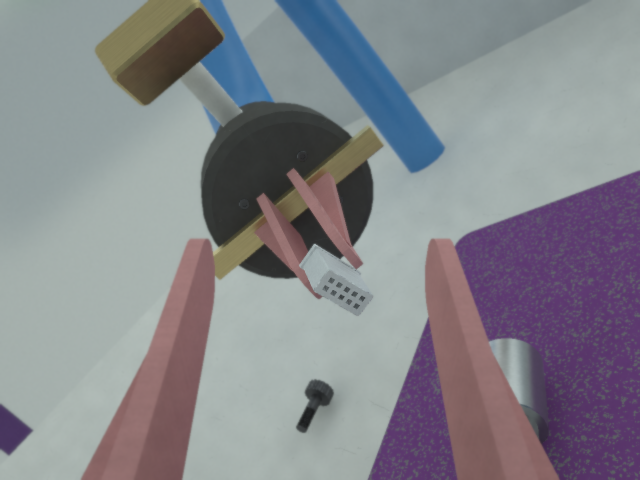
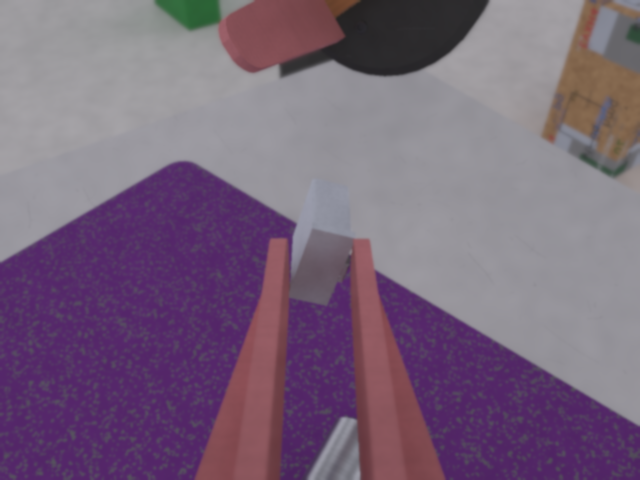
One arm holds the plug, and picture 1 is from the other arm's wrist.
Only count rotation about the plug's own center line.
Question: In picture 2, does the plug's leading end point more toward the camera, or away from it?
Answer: Away
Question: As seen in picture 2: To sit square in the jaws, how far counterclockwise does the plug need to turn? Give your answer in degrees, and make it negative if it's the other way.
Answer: 16.6
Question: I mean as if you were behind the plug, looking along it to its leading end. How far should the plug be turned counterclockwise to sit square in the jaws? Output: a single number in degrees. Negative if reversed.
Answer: 16.6
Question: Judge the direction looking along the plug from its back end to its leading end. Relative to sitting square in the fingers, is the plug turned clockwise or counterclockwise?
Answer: Clockwise
